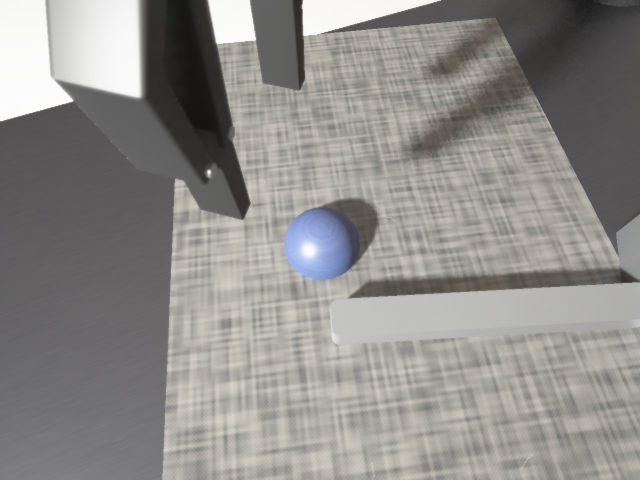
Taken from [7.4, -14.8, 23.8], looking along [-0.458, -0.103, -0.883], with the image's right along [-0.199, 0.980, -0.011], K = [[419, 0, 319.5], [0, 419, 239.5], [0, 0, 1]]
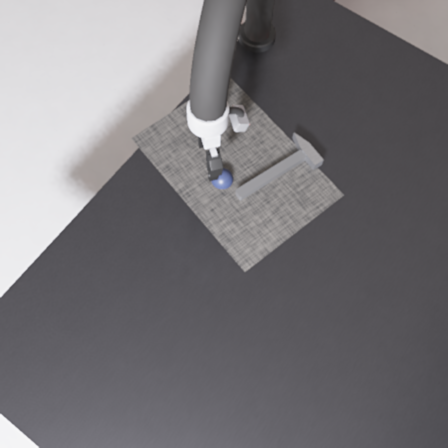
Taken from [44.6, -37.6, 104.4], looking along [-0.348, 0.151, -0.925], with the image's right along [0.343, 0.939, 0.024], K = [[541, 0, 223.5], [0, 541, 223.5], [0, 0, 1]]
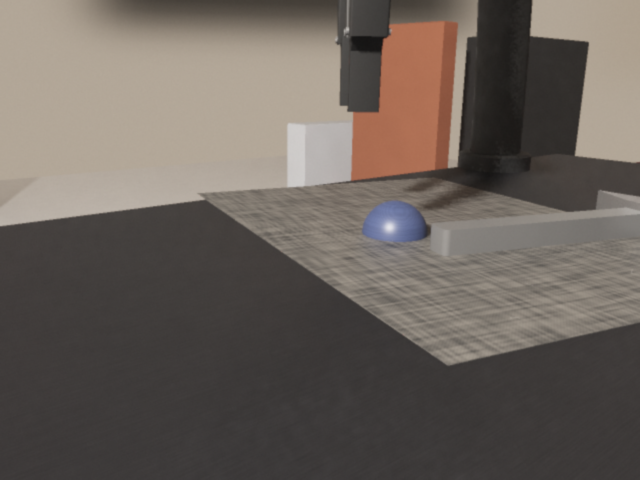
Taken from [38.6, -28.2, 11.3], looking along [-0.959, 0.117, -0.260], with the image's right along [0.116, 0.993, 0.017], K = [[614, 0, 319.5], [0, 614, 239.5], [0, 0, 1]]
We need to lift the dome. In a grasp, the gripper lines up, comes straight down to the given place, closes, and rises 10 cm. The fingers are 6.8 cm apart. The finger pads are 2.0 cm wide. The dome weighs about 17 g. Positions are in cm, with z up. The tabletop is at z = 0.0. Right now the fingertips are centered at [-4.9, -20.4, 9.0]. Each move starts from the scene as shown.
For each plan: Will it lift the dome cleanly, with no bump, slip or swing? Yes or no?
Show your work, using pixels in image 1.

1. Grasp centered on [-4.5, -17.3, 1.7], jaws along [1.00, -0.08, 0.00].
Open fingertips: [305, 283] and [336, 188]
Their height above the table: 1.7 cm
Way in: clear.
The fingers overlap it by 0.7 cm from their tips.
They meet a corner or a slope.
That's too steep for friction to hold.
Answer: No

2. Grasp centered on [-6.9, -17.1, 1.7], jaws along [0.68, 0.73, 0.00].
Open fingertips: [302, 165] and [366, 239]
Their height above the table: 1.7 cm
Way in: clear.
The fingers overlap it by 0.5 cm from their tips.
They meet a corner or a slope.
That's too steep for friction to hold.
Answer: No
